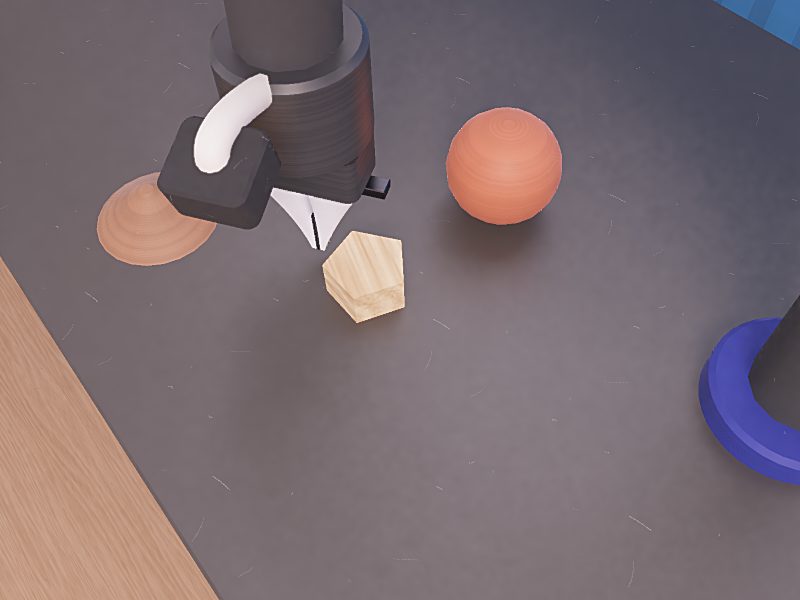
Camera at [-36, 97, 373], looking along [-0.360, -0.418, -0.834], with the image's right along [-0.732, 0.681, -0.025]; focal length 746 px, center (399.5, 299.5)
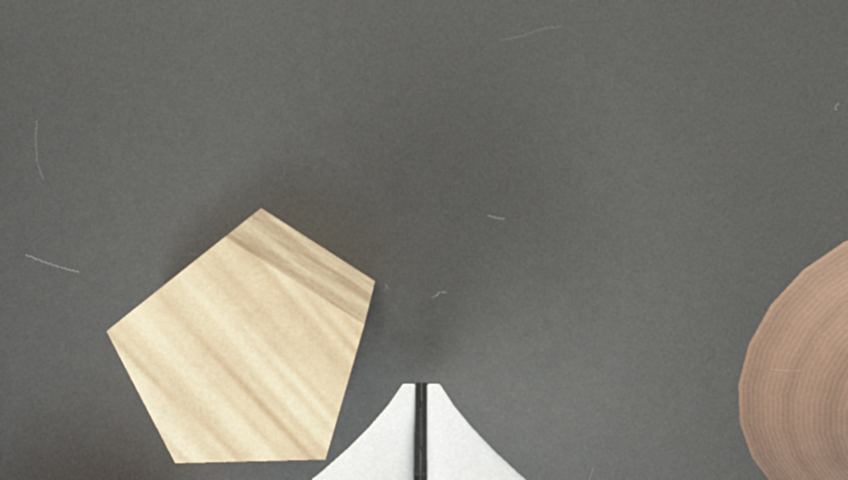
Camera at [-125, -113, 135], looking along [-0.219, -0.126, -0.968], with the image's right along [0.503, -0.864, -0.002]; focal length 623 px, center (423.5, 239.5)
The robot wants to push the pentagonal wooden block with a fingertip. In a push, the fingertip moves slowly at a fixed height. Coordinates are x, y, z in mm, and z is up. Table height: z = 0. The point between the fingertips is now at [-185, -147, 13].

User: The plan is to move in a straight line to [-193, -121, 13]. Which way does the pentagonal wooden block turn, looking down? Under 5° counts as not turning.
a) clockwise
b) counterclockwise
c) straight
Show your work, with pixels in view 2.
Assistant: The push goes from [421, 405] to [297, 380].
In view 2, it goes mostly left.
The center of mass is at [257, 339].
The push's line passes below the center of mass.
Pushing left, below the center of mass, turns it clockwise.
Answer: a
